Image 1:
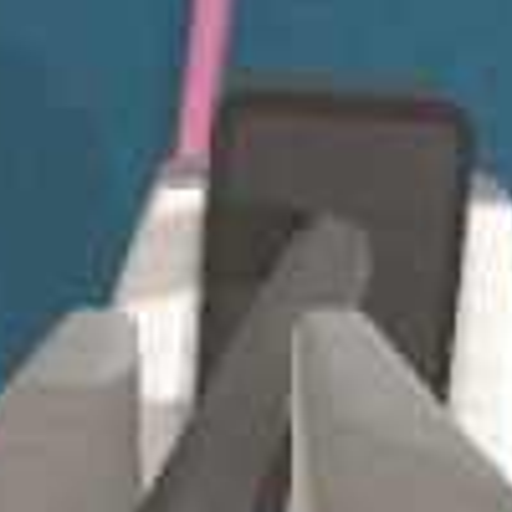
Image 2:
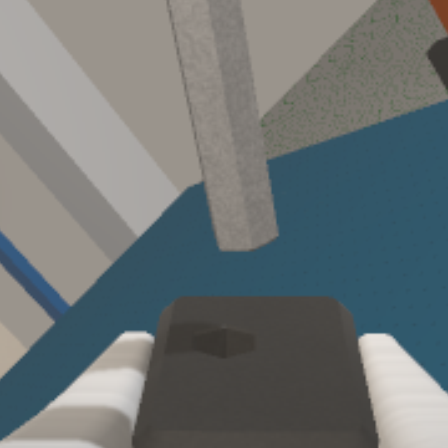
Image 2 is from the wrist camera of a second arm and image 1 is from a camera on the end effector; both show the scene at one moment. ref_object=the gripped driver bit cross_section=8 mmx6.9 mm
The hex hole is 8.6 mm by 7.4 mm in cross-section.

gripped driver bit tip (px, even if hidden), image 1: (332, 254)
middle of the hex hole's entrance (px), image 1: (296, 254)
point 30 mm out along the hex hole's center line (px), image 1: (312, 328)
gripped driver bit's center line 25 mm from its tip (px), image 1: (297, 330)
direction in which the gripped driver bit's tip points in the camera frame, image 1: [0.20, -0.35, 0.92]
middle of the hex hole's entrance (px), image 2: (225, 340)
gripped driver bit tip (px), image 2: (247, 240)
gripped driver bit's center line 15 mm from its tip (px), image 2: (223, 111)
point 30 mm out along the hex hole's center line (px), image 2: (221, 80)
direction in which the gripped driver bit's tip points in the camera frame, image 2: [0.17, 0.81, 0.56]
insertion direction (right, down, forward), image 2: [0.00, 0.85, 0.53]
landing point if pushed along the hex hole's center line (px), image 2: (246, 331)
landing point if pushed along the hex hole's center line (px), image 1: (325, 229)

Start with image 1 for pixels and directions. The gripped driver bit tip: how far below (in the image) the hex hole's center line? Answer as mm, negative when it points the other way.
-2.5

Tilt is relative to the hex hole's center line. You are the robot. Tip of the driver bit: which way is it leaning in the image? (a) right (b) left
a

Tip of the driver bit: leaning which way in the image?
Right

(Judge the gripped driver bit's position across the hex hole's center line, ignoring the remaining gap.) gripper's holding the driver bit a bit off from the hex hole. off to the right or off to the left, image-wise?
to the right

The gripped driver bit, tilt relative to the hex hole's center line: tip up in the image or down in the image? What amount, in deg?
2.5 degrees up

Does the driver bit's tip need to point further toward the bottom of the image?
Yes

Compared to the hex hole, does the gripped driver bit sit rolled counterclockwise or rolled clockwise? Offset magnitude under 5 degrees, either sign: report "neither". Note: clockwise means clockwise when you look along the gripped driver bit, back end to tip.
counterclockwise
